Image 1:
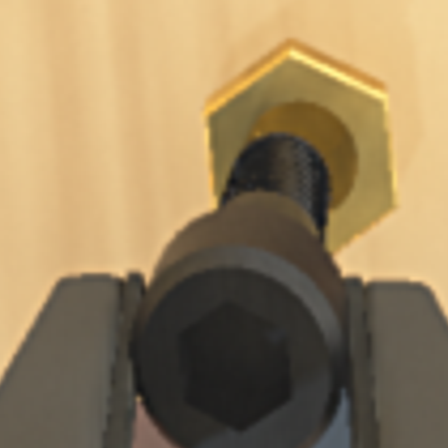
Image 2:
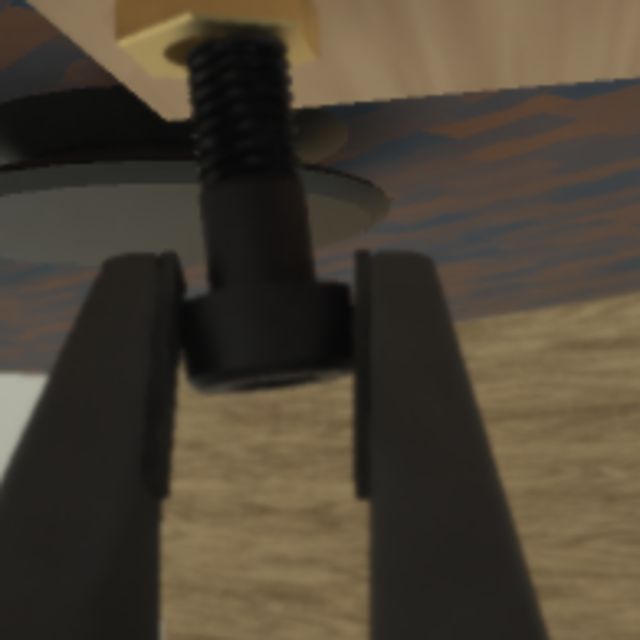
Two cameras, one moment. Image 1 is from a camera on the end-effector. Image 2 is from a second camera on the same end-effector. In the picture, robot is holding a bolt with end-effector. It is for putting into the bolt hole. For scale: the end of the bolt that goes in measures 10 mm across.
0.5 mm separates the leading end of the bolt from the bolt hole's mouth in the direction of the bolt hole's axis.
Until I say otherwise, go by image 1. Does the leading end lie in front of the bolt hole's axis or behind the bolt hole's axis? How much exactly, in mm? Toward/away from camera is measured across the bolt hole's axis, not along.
behind, 2.0 mm
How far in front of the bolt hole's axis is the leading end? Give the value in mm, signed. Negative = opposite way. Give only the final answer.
-2.0
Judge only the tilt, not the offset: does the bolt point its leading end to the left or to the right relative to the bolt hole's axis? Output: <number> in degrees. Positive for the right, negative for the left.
+4
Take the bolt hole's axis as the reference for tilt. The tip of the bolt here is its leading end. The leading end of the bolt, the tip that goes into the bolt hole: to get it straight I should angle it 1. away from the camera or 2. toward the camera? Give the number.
1
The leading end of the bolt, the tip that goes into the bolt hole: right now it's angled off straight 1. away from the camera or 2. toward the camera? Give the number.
2
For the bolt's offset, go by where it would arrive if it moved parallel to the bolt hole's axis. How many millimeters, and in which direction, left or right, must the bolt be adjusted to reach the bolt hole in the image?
1.7 mm, right
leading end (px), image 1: (281, 183)
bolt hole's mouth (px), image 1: (300, 161)
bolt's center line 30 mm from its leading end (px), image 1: (236, 357)
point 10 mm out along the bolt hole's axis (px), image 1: (299, 201)
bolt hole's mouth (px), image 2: (220, 52)
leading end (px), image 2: (236, 50)
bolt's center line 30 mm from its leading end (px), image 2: (273, 370)
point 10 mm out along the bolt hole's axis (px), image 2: (222, 154)
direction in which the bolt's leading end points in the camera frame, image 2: [-0.14, -0.96, 0.25]
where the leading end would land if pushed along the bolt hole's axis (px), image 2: (236, 45)
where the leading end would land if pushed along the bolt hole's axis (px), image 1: (281, 181)
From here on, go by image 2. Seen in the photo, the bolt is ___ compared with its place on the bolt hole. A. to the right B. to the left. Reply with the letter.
A
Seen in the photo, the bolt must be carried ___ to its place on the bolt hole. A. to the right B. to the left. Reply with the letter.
B
